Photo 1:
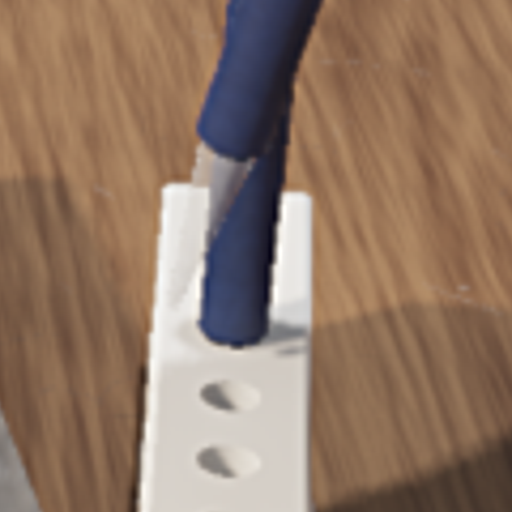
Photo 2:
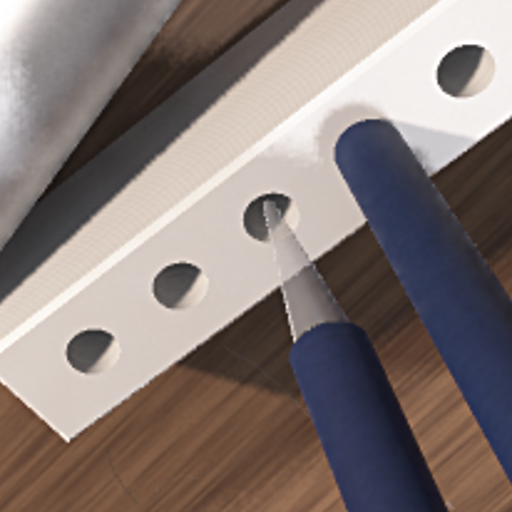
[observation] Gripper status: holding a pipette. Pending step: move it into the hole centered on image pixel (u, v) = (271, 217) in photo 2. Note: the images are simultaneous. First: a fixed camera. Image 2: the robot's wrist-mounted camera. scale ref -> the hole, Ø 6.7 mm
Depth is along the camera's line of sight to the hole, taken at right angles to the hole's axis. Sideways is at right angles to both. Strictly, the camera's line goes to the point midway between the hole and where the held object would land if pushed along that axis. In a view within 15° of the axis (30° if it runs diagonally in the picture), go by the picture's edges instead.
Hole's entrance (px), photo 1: [230, 395]
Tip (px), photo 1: [172, 305]
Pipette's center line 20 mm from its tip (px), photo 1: [227, 151]
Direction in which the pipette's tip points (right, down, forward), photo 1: [-0.23, 0.78, 0.59]
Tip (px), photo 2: [268, 203]
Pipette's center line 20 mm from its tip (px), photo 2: [324, 337]
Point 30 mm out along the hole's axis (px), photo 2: [335, 370]
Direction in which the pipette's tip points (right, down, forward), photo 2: [-0.10, -0.57, 0.81]
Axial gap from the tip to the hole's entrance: 9.1 mm
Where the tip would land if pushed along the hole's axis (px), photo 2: [251, 165]
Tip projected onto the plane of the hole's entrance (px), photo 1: [165, 378]
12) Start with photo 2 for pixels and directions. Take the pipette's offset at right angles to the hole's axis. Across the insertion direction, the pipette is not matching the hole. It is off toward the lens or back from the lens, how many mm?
Toward the lens, 7.5 mm.
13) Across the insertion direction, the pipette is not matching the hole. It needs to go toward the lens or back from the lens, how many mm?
Back from the lens, 7.5 mm.
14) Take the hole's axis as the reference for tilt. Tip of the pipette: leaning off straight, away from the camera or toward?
Toward
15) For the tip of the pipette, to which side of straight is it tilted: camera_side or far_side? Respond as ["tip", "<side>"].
["tip", "camera_side"]
